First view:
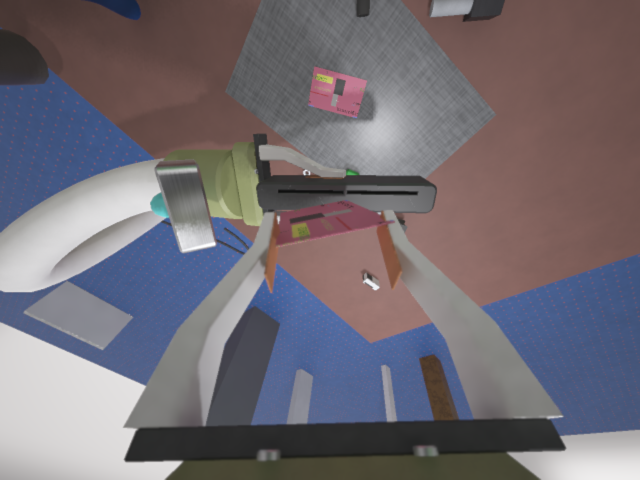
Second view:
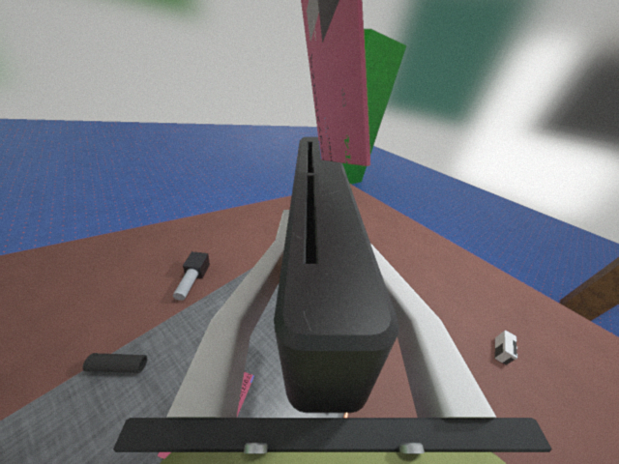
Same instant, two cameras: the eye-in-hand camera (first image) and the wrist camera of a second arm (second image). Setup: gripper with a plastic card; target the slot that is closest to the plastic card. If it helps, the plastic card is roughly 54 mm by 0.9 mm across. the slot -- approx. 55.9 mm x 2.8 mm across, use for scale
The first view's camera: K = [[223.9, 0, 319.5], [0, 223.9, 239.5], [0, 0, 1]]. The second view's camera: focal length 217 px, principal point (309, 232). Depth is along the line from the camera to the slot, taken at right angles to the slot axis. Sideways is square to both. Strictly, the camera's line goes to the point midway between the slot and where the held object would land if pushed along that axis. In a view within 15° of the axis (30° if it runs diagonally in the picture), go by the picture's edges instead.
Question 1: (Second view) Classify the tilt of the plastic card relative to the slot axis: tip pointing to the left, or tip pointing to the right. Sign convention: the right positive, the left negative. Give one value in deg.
10

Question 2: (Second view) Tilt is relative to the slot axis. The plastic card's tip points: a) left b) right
b

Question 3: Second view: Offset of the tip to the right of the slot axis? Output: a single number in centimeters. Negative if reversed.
0.8

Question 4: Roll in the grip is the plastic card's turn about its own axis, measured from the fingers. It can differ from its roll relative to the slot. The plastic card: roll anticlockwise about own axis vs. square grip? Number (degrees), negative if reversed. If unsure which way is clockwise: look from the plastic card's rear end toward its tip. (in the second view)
9

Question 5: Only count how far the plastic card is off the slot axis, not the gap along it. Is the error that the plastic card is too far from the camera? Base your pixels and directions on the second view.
Yes

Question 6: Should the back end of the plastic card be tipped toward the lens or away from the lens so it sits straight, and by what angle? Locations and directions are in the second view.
Toward the lens, 15°

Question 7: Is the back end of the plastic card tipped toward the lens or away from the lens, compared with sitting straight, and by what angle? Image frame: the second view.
Away from the lens, 15°

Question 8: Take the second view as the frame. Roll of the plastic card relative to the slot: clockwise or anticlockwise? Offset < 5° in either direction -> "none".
anticlockwise

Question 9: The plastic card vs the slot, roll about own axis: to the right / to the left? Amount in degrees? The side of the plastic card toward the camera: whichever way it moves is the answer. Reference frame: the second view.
9° right

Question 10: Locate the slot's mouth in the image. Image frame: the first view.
(309, 191)

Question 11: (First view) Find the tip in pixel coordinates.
(313, 206)

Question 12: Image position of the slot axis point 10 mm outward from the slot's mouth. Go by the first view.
(307, 194)

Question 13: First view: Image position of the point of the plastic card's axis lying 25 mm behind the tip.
(318, 211)

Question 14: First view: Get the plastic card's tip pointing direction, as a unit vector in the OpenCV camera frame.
[-0.14, -0.28, 0.95]

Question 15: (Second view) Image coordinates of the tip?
(337, 161)

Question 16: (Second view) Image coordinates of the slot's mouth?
(310, 205)

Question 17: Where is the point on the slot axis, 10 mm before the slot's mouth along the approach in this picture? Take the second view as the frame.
(310, 178)

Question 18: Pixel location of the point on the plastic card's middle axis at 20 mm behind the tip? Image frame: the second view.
(330, 92)

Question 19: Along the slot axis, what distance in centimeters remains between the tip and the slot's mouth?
1.4 cm

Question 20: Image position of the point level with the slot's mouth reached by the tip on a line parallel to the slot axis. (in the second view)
(334, 198)

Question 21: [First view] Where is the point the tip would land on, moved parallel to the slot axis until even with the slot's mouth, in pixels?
(316, 202)
